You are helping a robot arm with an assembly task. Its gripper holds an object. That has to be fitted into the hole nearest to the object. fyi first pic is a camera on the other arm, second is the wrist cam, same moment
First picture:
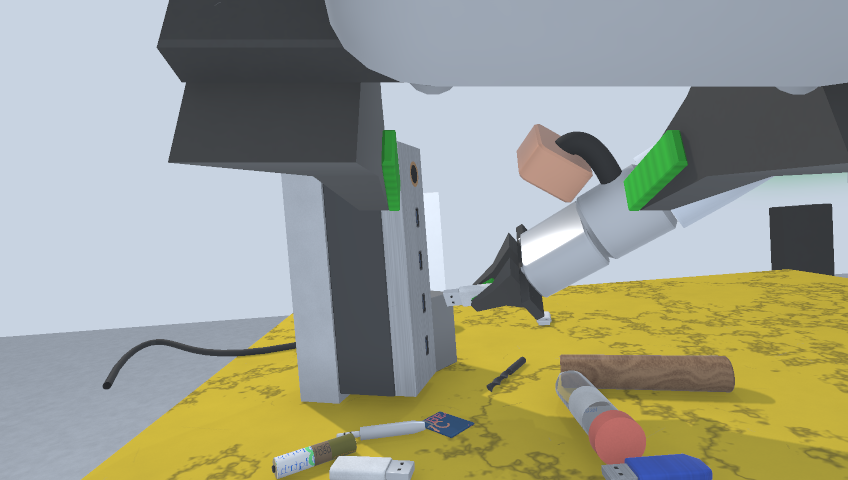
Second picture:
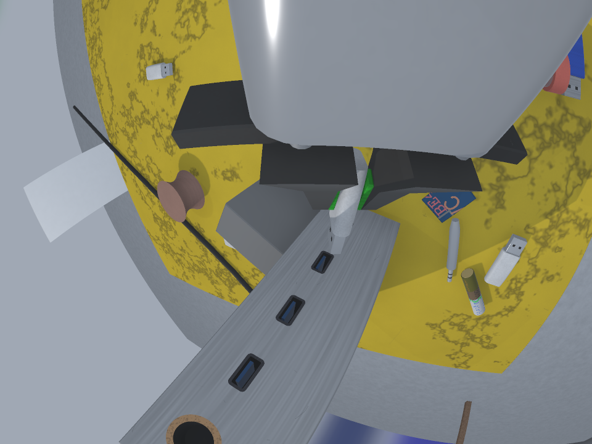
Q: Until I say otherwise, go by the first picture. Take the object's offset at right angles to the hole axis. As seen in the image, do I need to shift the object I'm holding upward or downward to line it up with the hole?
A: downward
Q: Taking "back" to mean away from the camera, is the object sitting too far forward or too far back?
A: too far forward
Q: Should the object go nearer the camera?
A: No
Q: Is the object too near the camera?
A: Yes
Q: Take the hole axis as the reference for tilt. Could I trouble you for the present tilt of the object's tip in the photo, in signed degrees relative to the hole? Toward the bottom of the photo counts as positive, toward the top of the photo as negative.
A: +5°
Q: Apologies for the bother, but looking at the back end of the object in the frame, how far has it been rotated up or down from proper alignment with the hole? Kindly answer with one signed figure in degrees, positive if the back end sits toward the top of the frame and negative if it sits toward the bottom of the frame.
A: +5°
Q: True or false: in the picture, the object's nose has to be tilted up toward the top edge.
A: True
